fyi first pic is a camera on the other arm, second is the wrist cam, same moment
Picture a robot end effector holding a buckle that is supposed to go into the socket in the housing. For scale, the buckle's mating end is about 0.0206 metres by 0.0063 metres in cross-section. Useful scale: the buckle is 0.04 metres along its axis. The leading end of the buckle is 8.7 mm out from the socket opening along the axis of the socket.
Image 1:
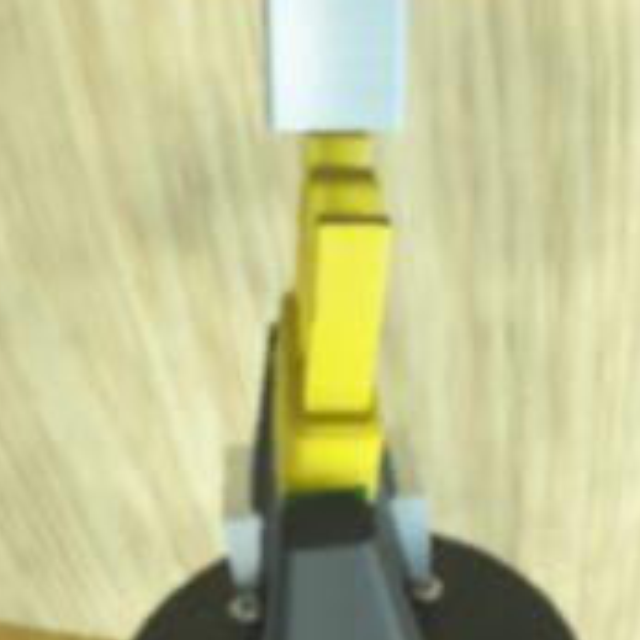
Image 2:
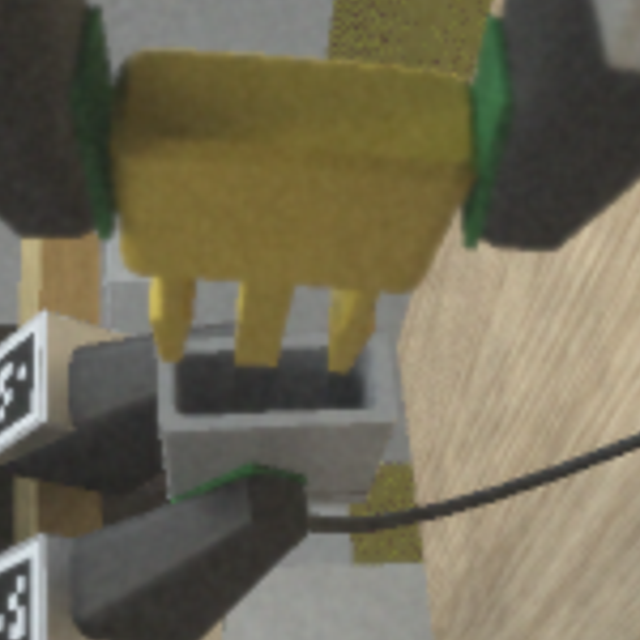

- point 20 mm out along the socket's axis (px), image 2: [285, 284]
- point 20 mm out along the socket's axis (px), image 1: [337, 266]
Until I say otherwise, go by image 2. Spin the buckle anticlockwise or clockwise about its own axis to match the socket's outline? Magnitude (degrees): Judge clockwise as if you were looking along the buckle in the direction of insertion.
anticlockwise, 5 degrees
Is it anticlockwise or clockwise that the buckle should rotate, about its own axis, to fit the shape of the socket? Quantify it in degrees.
anticlockwise, 5 degrees
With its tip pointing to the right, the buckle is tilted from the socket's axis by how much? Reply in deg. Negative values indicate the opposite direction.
-3
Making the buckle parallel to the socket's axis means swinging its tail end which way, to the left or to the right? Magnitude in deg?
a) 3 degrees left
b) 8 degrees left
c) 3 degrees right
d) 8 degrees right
a
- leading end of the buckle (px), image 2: [256, 337]
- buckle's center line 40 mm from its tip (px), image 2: [300, 104]
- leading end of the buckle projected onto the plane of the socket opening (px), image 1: [344, 83]
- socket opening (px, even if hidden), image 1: [337, 75]
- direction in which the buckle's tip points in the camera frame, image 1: [0.08, -0.81, -0.58]
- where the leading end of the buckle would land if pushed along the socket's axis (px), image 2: [253, 375]
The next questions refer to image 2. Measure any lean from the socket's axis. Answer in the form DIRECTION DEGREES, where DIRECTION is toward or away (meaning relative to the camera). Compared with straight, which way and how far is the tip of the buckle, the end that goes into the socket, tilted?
away 4
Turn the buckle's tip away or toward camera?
toward
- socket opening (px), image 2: [276, 379]
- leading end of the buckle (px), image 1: [344, 173]
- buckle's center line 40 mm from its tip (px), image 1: [316, 480]
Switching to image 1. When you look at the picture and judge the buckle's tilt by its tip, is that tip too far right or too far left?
The tip is too far right.
